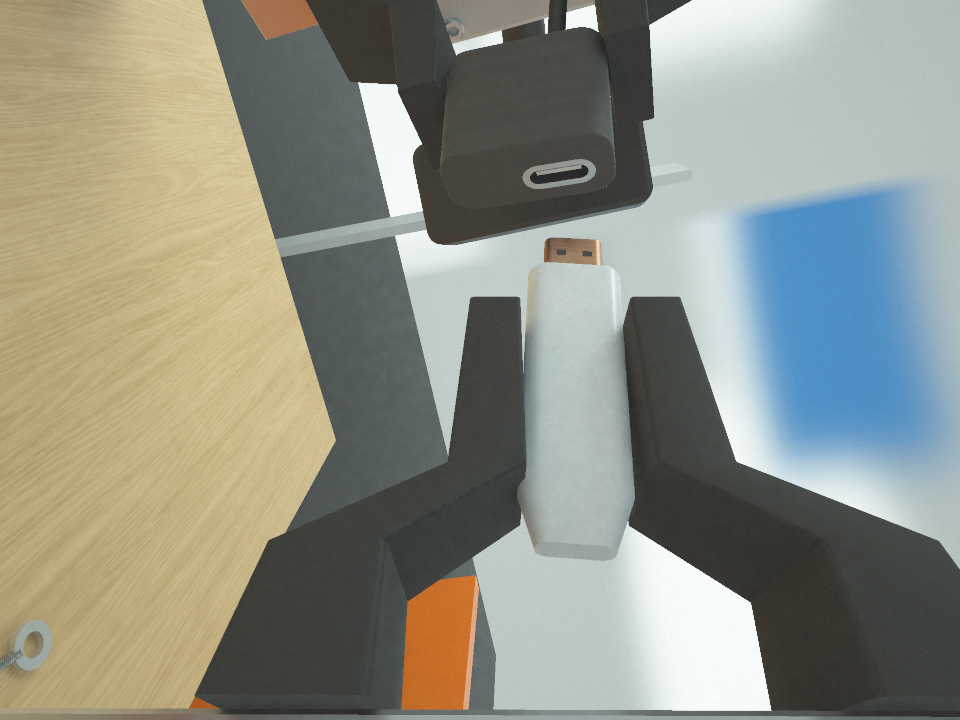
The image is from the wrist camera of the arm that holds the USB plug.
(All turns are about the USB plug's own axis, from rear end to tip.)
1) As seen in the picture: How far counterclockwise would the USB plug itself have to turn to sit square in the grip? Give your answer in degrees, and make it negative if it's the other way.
1
